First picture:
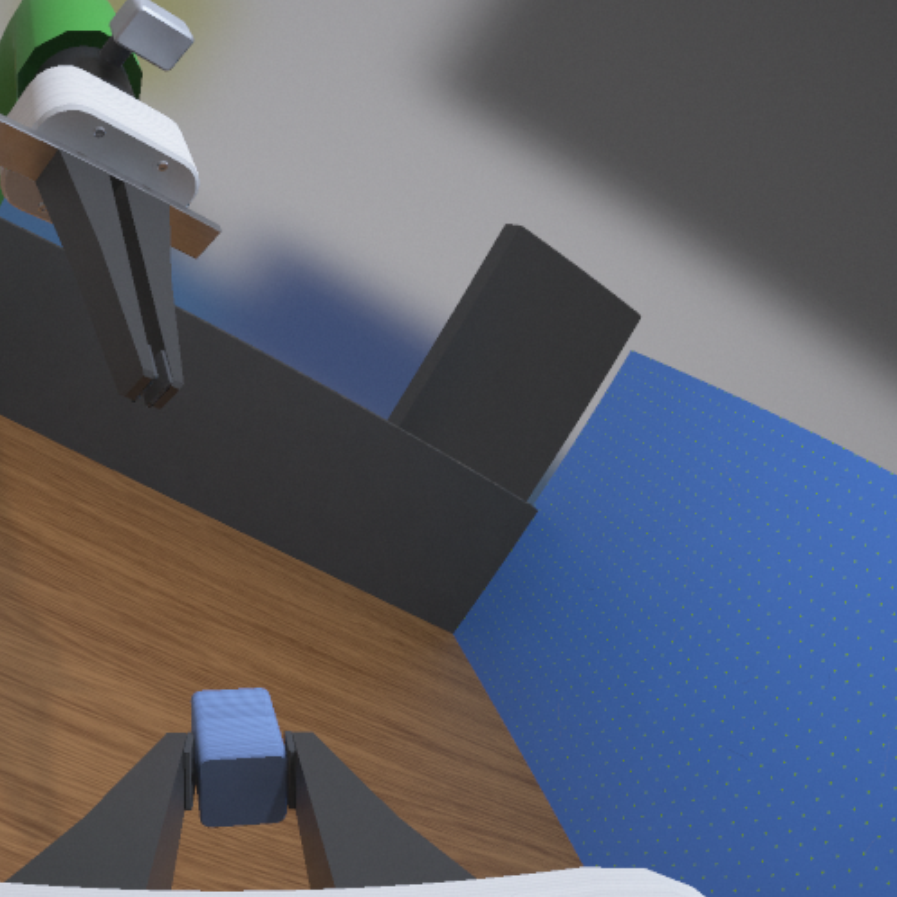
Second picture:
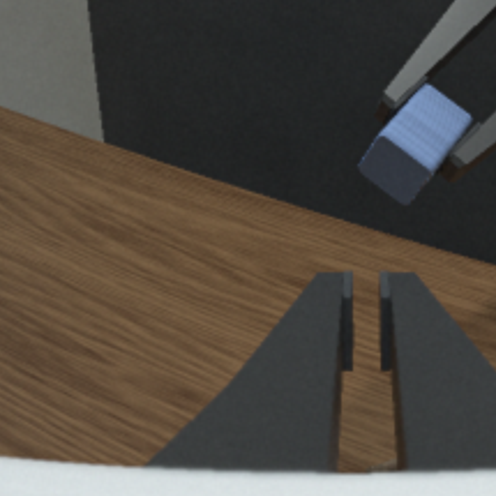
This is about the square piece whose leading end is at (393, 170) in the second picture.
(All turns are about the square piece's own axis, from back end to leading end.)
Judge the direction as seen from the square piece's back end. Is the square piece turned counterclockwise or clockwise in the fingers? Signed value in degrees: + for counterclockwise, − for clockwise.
-0.3

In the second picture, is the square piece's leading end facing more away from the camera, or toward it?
Toward
